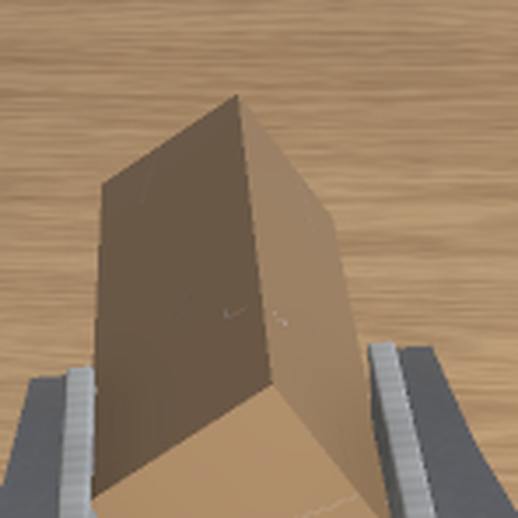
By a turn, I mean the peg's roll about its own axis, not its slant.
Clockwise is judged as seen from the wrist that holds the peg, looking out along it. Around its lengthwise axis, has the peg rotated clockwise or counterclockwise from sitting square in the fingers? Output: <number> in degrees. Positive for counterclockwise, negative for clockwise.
31

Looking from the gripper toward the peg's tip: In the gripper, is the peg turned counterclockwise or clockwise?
counterclockwise

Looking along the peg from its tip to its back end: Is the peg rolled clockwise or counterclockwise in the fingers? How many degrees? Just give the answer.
clockwise, 31°
